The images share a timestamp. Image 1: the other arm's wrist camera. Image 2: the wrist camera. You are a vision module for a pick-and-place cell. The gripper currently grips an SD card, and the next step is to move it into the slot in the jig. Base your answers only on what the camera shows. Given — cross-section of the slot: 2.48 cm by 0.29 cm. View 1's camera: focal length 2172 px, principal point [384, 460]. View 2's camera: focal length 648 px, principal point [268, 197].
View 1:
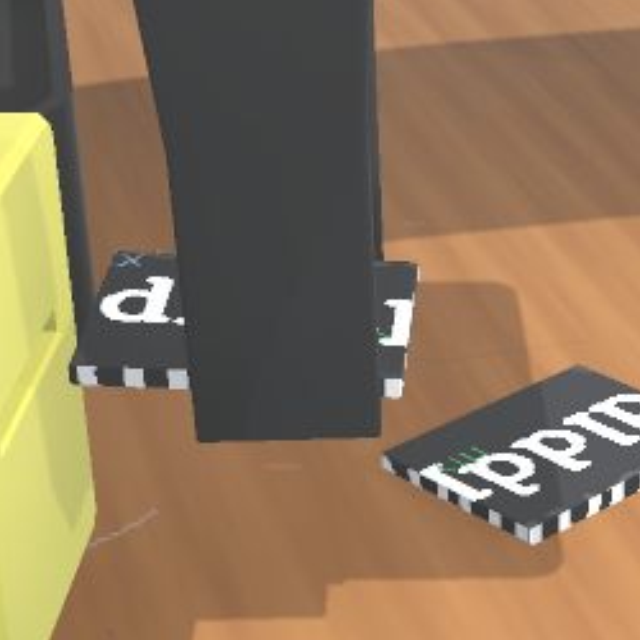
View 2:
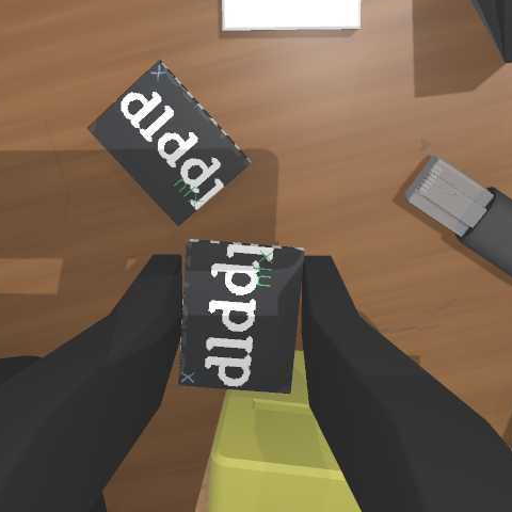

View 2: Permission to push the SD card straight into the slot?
Not yet. Tilt the SD card's rear end 2.3° toward the viewer, pivoting on its leading end. Turn it 4.0° clockwise, as seen from its rear end. Move the SD card 17.0 mm to the right and 2.0 mm toward the viewer. Then push it straight in.
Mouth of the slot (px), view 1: [31, 373]
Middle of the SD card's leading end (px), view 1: [92, 314]
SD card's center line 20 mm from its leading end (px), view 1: [290, 322]
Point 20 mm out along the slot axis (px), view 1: [243, 374]
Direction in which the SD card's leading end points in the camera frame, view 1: [-1.00, -0.04, 0.07]
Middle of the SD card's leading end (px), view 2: [234, 387]
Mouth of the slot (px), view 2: [312, 410]
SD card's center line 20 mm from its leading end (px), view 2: [241, 299]
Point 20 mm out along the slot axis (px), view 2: [322, 323]
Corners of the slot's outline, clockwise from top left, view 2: [255, 399], [371, 412], [372, 420], [253, 407]
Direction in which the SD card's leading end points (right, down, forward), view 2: [-0.08, 0.97, 0.21]
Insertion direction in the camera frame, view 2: [-0.08, 0.97, 0.25]
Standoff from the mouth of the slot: 2.2 mm
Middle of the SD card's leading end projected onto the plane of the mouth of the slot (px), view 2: [234, 396]
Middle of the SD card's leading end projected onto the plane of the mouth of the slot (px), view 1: [71, 314]
